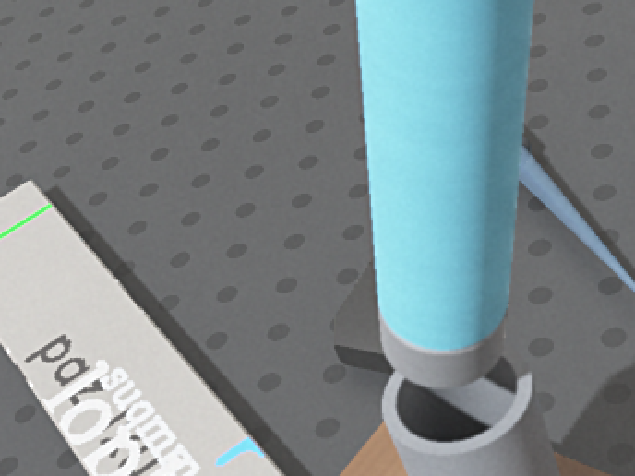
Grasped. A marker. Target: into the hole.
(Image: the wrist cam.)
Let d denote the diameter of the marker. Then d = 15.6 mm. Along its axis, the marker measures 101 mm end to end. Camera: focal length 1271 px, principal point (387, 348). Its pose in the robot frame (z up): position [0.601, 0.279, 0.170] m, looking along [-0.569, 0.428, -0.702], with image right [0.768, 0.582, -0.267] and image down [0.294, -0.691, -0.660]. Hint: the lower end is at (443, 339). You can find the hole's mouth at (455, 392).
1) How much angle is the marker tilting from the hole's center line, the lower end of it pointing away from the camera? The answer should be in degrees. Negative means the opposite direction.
15
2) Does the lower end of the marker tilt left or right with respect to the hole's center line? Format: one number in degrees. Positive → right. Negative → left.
-10
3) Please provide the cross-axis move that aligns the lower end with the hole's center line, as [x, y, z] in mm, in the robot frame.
[1.0, -1.9, 0.0]
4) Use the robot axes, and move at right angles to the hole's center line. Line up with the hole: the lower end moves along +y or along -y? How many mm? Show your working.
Move right ≈ -0.8 mm, along [0.65, 0.76, 0.00]
Move farther from the camera ≈ -2.0 mm, along [-0.76, 0.65, 0.00]
y: -0.8 × 0.76 + -2.0 × 0.65 = -1.9 mm
=> 1.9 mm -y
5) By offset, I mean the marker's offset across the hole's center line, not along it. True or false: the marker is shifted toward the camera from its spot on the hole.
False
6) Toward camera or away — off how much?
2.0 mm away from the camera.
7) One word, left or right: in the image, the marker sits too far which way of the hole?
right
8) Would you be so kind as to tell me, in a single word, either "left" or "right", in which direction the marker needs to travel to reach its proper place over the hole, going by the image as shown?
left
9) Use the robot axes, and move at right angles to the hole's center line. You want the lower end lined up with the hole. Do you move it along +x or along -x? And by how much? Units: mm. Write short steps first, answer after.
Move right ≈ -0.8 mm, along [0.65, 0.76, 0.00]
Move farther from the camera ≈ -2.0 mm, along [-0.76, 0.65, 0.00]
x: -0.8 × 0.65 + -2.0 × -0.76 = 1.0 mm
=> 1.0 mm +x
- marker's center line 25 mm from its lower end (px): (443, 219)
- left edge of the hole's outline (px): (397, 413)
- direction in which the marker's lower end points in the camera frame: [0.03, 0.52, 0.85]
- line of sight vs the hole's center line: 42°
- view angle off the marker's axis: 32°
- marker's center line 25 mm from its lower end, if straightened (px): (390, 191)
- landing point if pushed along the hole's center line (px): (457, 380)
